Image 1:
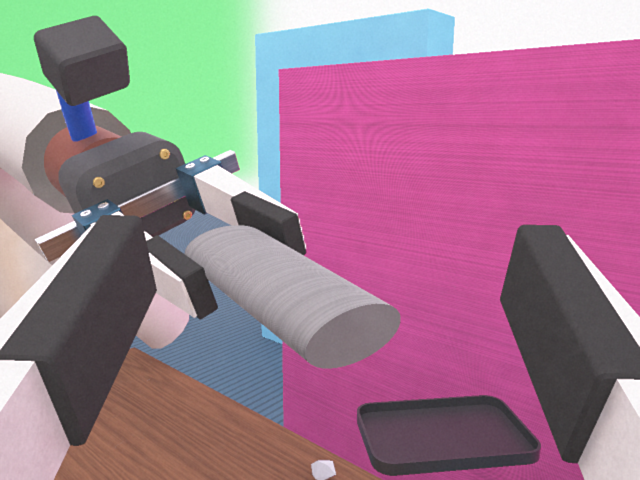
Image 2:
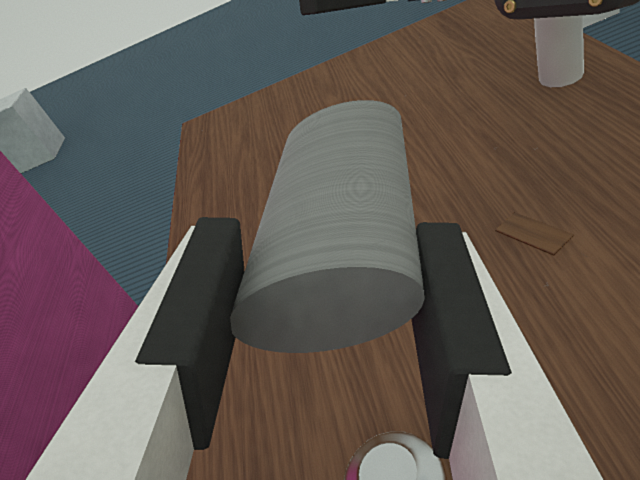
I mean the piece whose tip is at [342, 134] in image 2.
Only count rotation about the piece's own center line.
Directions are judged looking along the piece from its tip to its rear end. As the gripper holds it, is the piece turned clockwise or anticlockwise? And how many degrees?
Clockwise, 20.0°
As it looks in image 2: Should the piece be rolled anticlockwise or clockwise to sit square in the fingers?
Clockwise
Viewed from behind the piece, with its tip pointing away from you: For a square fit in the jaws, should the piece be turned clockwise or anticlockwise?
Clockwise
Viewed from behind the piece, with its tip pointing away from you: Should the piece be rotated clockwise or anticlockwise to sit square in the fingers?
Clockwise
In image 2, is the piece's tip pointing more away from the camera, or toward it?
Away
